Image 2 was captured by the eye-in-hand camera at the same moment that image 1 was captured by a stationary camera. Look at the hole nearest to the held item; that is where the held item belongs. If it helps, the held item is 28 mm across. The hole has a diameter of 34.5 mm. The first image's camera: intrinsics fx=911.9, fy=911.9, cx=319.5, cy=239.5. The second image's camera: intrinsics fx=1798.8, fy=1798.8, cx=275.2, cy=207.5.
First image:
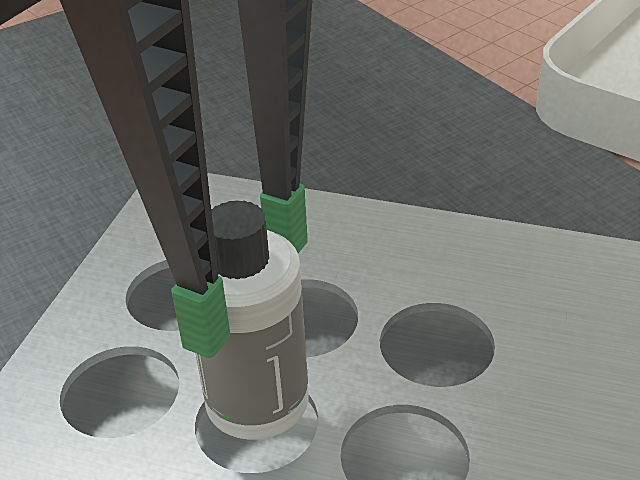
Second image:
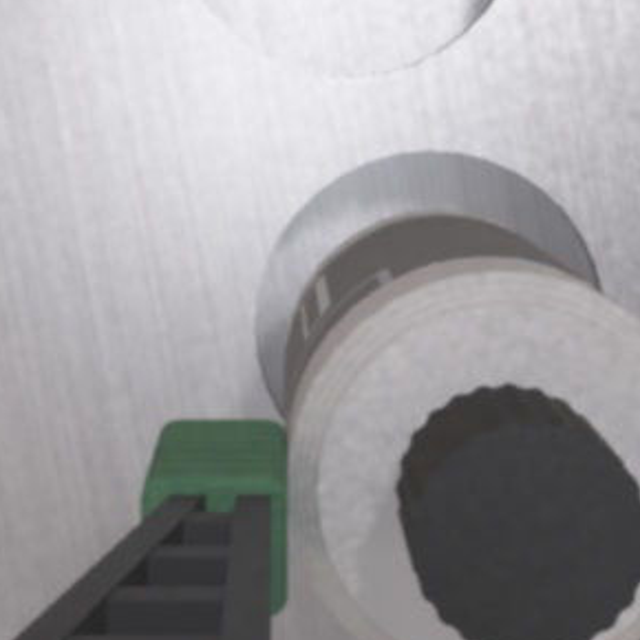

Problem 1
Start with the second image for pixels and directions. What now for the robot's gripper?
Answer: It's lined up and straight, so slide it straight in.
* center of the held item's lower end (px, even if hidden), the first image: (257, 402)
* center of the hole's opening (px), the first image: (256, 421)
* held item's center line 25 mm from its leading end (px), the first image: (249, 338)
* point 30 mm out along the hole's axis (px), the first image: (247, 347)
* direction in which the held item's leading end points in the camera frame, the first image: [0.04, 0.76, 0.65]
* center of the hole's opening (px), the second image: (430, 325)
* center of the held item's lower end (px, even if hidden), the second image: (433, 357)
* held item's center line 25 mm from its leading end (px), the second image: (461, 409)
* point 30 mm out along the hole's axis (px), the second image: (461, 379)
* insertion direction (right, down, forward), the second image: [0.00, -0.08, 1.00]
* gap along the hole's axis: 9.6 mm
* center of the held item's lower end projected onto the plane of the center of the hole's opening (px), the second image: (425, 341)
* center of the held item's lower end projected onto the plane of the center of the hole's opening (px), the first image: (260, 424)
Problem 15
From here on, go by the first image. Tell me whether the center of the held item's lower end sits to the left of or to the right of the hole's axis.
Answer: right
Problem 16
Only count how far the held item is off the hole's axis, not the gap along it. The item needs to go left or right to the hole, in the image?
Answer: Left
